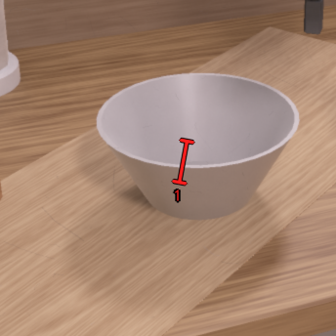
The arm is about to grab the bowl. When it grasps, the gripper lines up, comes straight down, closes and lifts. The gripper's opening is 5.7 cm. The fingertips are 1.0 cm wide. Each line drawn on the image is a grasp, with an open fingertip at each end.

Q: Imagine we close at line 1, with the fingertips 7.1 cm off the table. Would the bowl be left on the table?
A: Yes.
